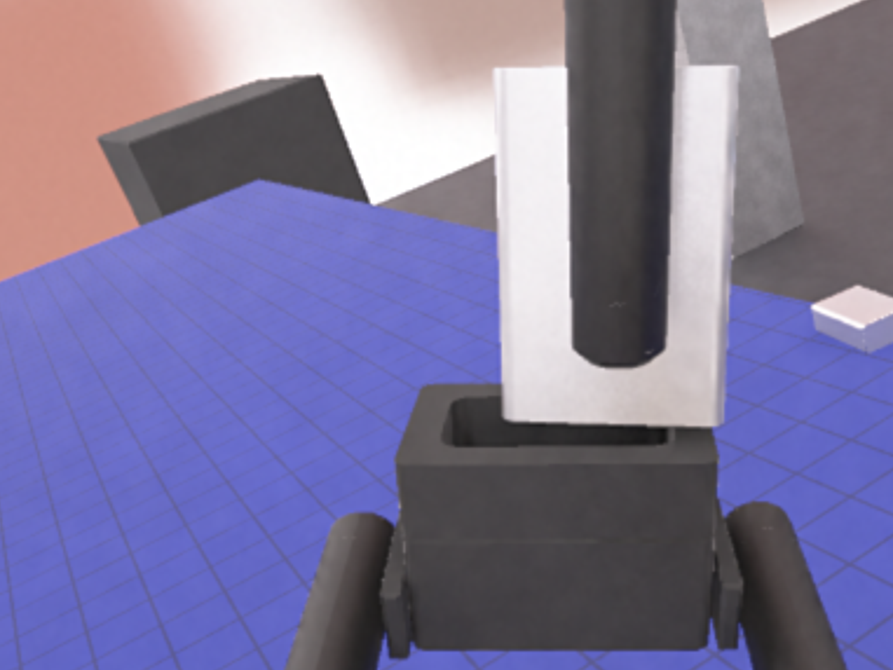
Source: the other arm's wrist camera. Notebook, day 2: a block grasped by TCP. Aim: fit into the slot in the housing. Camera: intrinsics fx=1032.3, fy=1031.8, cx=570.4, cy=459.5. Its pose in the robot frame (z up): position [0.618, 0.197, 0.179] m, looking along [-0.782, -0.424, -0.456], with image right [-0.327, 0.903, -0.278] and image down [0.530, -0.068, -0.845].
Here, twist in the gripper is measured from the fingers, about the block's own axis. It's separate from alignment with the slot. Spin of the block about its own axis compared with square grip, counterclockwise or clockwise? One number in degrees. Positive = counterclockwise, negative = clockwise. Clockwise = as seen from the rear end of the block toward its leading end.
-6

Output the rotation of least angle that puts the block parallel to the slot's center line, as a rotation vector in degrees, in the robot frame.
[-2, 7, -2]

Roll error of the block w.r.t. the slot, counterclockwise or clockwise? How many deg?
clockwise, 6°
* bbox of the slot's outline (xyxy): [437, 395, 677, 447]

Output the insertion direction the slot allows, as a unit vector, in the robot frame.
[0.12, -0.24, -0.96]
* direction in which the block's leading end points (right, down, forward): [0.01, 0.95, 0.32]
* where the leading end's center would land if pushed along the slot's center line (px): (615,417)
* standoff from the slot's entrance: 1.0 mm
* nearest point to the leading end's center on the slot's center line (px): (558,411)
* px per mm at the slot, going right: 9.0

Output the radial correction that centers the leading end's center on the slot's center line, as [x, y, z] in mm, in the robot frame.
[2.5, -5.6, 1.7]

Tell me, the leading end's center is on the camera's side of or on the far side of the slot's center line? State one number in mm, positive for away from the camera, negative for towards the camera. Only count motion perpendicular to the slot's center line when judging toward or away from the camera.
0.5
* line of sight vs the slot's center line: 65°
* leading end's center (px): (615,409)
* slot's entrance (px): (558,419)

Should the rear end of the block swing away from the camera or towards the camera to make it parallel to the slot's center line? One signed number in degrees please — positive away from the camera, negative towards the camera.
-8

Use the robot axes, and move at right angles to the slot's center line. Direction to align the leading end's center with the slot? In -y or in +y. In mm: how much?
-y, 5.6 mm

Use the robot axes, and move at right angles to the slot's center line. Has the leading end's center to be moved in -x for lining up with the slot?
no

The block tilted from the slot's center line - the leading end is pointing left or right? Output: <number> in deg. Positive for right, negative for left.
0

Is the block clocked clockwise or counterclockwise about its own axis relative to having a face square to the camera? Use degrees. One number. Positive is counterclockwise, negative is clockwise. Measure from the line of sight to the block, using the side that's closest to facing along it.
-5
